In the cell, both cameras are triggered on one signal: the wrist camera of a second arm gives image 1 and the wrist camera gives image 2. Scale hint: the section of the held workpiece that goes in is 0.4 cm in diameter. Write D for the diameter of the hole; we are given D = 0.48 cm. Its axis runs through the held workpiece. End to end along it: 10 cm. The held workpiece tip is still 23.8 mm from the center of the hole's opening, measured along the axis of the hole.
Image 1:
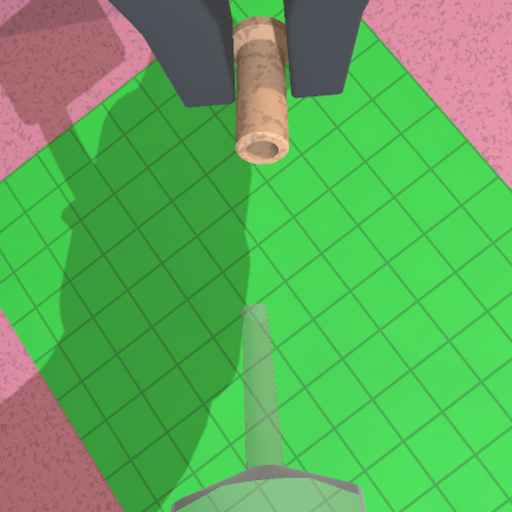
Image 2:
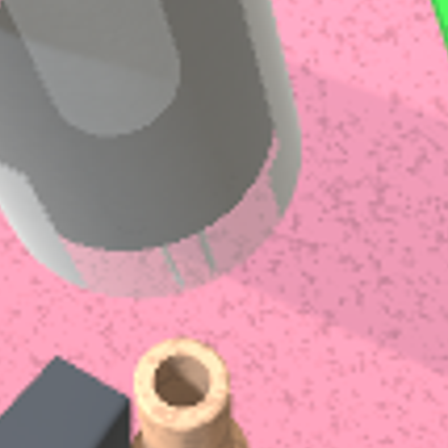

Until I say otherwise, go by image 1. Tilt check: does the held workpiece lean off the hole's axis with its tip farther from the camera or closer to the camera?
farther

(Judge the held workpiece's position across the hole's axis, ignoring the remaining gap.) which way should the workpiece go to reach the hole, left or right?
right

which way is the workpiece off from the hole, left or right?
left

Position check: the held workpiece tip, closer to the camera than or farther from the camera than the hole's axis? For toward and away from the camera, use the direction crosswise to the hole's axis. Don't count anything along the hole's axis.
farther

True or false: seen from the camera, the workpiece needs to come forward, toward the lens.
True

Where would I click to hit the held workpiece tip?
[254, 309]

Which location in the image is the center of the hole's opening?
[262, 150]

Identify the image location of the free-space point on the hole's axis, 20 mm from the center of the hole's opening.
[264, 276]

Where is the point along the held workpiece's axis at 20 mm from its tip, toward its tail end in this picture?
[266, 488]

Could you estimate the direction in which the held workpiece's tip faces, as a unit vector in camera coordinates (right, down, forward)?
[-0.08, -0.75, 0.66]

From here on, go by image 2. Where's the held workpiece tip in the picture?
[193, 267]

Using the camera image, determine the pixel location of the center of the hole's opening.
[181, 380]

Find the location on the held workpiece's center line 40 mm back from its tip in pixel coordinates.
[92, 21]

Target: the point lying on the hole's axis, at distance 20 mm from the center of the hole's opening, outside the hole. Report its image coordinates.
[171, 290]

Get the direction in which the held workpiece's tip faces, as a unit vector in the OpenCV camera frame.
[0.26, 0.39, 0.88]

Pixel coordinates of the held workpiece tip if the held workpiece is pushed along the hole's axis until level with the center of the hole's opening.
[202, 378]

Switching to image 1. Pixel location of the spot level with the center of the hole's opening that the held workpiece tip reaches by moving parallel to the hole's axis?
[254, 155]

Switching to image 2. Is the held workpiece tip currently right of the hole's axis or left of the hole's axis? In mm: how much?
right, 2 mm

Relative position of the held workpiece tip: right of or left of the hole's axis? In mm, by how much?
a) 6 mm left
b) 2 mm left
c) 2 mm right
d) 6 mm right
c
